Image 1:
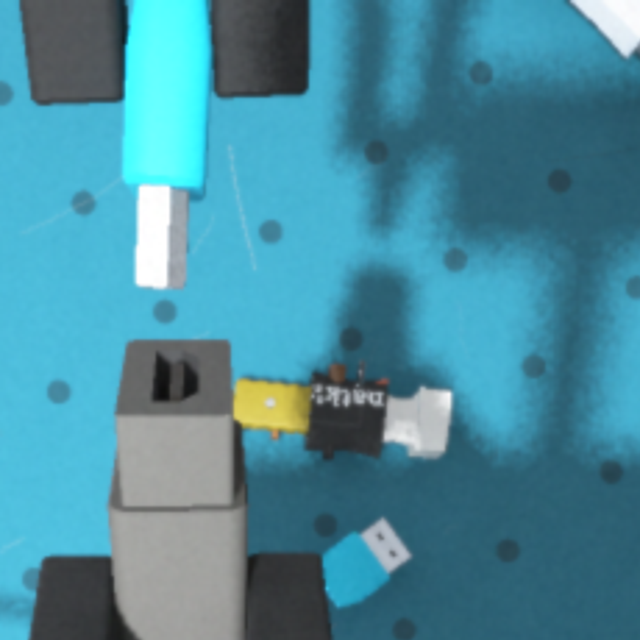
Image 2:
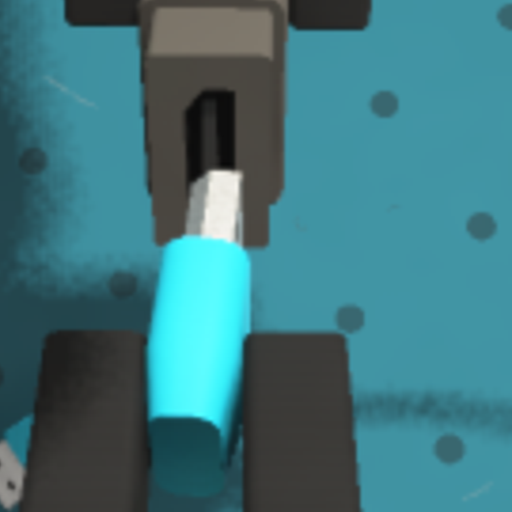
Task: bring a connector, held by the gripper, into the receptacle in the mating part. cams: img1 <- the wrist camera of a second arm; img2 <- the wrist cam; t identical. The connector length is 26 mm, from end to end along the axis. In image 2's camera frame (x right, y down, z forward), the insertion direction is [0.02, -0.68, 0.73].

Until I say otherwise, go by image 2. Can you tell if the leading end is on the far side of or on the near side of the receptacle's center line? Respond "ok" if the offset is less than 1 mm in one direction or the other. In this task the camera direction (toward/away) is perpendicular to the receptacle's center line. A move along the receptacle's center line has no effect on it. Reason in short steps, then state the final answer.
Image 2: leading end at (218, 219), receptacle at (209, 156)
Image 1: leading end at (162, 288), receptacle at (176, 374)
Let g be the gap along the axis, d the offset away from image 2's camera, and s the offset to the right in image 2
s ≈ 1.3 mm
In image 2 it looks 5.7 mm out along the axis: 0.51 g + 0.86 d - 0.01 s = 5.7
In image 1 it looks 8.6 mm out along the axis: 0.93 g + 0.36 d + 0.04 s = 8.6
Solving: g = 8.6 mm, d = 1.5 mm
Answer: far side
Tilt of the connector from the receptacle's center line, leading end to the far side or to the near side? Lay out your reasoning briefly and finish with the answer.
If it were straight, the connector would be seen about 33° from end-on
It's seen about 51° from end-on
Its rear end leans 51 - 33 = 18° to the far side, so its leading end points to the near side
Answer: near side
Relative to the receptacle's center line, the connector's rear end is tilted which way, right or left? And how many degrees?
3° left
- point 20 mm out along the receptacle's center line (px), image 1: (169, 170)
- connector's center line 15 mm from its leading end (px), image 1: (169, 125)
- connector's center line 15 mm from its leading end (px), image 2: (201, 349)
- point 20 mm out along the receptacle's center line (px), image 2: (200, 274)
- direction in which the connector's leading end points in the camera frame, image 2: [0.09, -0.87, 0.49]
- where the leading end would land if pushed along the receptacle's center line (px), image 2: (221, 171)
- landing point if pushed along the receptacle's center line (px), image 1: (166, 369)
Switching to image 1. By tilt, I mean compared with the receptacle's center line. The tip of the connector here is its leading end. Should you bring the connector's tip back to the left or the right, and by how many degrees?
The right, 5°
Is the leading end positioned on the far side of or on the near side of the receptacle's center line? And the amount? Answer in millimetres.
1.7 mm to the far side
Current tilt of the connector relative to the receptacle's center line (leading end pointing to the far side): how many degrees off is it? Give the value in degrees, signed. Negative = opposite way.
-17
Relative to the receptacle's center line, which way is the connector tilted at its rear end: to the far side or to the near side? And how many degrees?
17° to the far side
